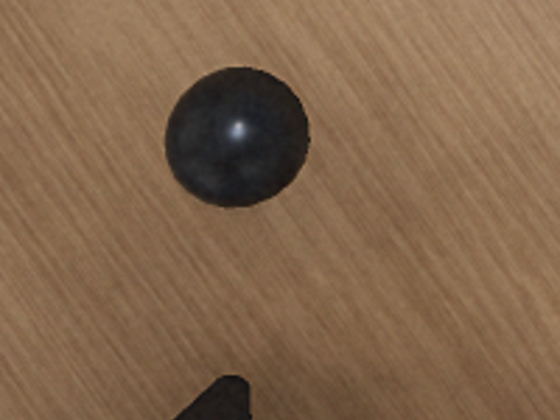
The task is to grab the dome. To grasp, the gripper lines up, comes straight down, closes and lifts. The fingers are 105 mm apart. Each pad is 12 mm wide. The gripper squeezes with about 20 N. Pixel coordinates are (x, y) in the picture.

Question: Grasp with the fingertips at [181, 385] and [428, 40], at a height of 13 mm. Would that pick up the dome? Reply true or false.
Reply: false
